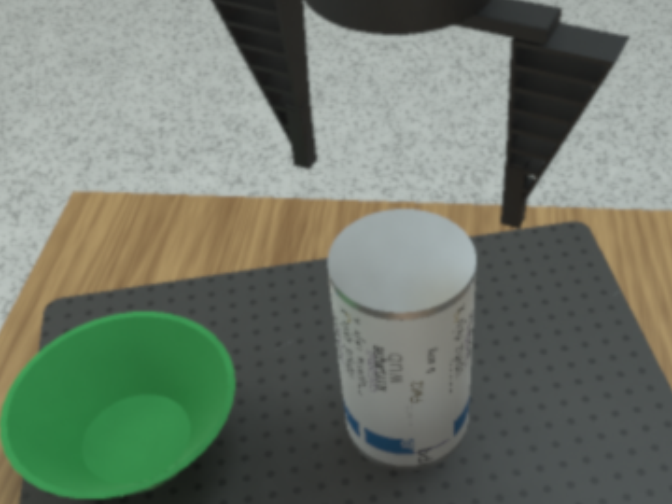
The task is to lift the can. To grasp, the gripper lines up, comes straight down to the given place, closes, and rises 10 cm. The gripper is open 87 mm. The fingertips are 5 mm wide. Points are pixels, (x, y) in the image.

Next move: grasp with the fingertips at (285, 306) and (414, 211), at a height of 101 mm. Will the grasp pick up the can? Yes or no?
No
